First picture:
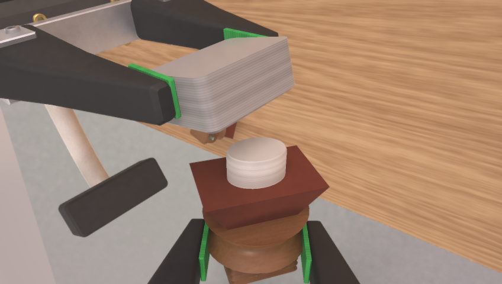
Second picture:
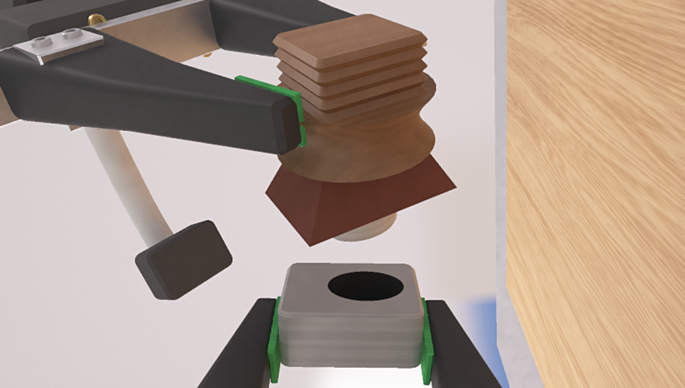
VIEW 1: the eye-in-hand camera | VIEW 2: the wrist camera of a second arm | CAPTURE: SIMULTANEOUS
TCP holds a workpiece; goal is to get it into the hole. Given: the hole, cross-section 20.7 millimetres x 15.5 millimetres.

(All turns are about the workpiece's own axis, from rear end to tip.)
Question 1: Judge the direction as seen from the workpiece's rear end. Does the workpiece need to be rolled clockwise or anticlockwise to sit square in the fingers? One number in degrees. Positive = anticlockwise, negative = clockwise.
19
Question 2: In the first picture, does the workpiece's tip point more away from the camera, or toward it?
Toward
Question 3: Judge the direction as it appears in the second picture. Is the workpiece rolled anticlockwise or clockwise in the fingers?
Clockwise
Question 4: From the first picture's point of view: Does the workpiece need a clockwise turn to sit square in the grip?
Yes
